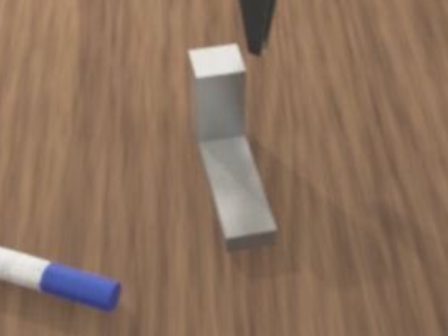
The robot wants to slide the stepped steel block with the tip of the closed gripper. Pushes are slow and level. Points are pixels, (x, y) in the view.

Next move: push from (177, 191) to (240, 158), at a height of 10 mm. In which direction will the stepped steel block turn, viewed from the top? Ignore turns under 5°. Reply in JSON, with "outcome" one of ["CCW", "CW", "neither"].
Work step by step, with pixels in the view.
In the view, it goes mostly right.
The center of mass is at (224, 135). Projected to the push's height, it's at (224, 150).
The push's line passes below the center of mass.
Pushing right, below the center of mass, turns it counterclockwise.
Answer: {"outcome": "CCW"}
